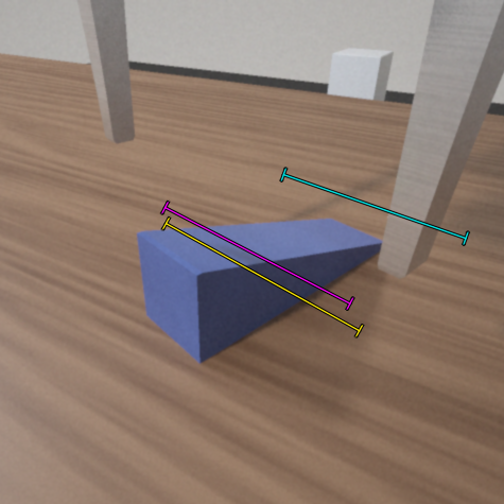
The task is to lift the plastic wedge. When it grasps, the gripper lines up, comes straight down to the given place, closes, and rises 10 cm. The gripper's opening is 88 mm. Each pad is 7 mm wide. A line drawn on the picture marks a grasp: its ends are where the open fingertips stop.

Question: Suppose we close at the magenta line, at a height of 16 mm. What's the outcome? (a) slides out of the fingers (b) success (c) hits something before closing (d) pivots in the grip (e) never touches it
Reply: b
